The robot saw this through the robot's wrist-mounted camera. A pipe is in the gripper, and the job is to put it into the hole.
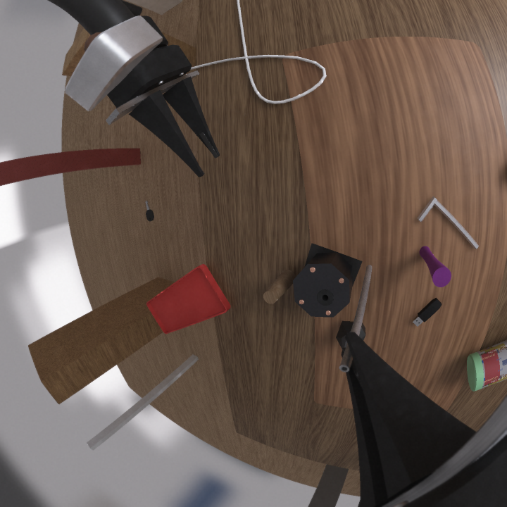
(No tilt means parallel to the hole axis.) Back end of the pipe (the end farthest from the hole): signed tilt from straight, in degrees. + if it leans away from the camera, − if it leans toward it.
10°

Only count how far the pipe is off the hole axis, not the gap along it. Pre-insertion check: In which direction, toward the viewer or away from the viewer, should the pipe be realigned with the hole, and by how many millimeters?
Away from the viewer, 45.0 mm

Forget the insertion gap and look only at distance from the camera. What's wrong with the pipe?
Too close to the camera.

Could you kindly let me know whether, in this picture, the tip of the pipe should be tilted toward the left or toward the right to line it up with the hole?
The tip should be tilted toward the left.

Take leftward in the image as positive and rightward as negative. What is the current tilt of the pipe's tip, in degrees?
-3°

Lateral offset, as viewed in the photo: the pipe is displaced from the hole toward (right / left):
Right
